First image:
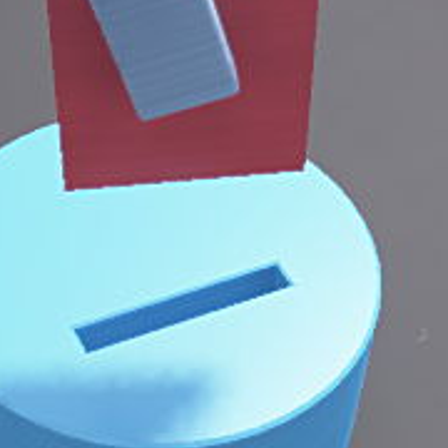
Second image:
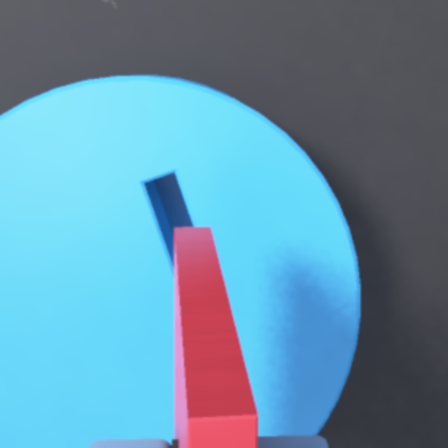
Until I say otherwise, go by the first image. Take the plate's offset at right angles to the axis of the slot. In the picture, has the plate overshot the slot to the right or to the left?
It has overshot to the left.

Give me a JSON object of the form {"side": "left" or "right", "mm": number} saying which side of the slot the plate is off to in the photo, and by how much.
{"side": "left", "mm": 2.3}

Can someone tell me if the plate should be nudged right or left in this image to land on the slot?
It should be nudged right.

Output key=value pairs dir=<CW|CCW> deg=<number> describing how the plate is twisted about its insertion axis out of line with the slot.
dir=CW deg=19.2

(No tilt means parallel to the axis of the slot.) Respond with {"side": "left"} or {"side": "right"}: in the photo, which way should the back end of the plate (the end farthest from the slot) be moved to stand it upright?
{"side": "right"}

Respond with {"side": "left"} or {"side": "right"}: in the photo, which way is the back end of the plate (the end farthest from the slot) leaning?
{"side": "left"}

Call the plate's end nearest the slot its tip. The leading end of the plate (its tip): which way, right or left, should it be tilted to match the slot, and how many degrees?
Left, 3.2°

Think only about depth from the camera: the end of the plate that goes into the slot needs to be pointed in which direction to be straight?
Toward the camera

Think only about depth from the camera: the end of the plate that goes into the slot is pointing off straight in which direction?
Away from the camera
